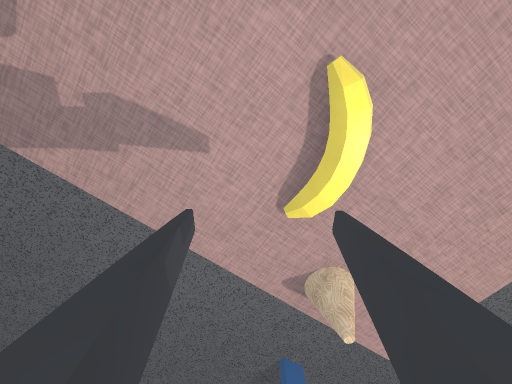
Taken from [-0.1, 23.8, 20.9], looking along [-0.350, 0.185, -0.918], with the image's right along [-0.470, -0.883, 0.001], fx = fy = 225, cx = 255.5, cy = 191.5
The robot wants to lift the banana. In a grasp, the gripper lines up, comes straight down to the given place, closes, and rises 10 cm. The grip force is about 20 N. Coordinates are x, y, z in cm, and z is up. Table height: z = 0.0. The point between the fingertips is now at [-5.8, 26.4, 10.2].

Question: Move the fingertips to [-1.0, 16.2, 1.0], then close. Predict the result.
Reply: It slips out of the fingers as they lift.
